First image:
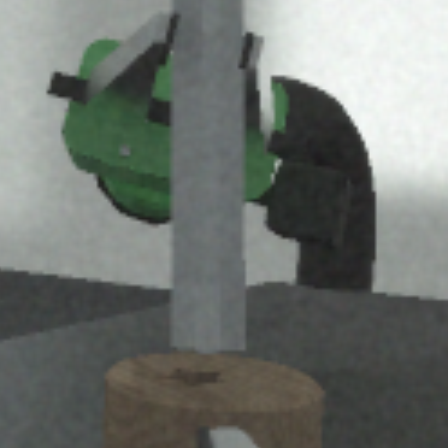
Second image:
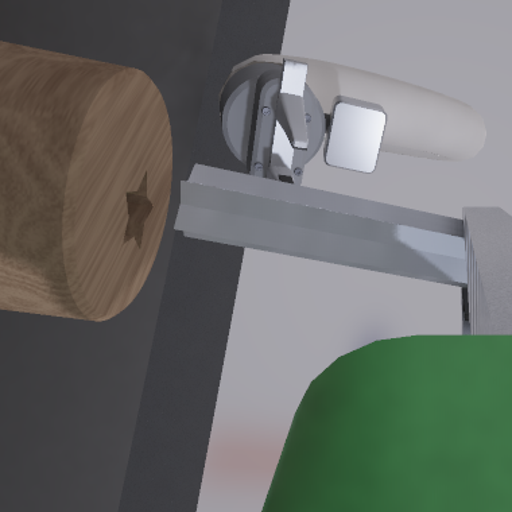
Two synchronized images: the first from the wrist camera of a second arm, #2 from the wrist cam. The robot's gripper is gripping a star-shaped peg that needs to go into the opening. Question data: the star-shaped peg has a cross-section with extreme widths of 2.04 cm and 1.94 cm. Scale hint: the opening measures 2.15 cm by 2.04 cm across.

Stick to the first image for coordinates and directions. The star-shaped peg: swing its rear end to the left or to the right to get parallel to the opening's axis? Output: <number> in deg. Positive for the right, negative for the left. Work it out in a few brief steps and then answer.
Tip at [209, 346]
50 mm back along its center line: [208, 164]
If it were straight, that would be at [215, 165]
The difference has a component of 6.6 px to the left
At about 3.57 px/mm, that's 6.6 / 3.57 = 1.8 mm
Its rear end leans asin(1.8 / 50) = 2° that way, so its tip points to the right
=> 2
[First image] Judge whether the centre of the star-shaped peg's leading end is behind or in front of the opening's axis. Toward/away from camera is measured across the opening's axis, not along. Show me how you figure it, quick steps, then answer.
The first image: tip at [209, 346], opening at [195, 377]
The second image: tip at [186, 201], opening at [138, 212]
Let g be the gap along the axis, d the offset away from the first image's camera, and s the offset to the right in the first image
s ≈ 3.5 mm
In the first image it looks 8.3 mm out along the axis: 0.97 g + 0.23 d = 8.3
In the second image it looks 10.7 mm out along the axis: 0.95 g - 0.3 d - 0.1 s = 10.7
Solving: g = 9.9 mm, d = -5.6 mm
=> in front
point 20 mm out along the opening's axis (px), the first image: [198, 305]
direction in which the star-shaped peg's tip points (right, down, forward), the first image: [-0.01, 1.00, -0.09]
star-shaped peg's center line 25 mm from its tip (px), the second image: [281, 220]
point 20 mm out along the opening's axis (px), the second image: [219, 225]
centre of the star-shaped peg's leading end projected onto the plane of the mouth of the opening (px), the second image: [147, 195]
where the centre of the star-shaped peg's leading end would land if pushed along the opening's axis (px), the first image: [207, 383]
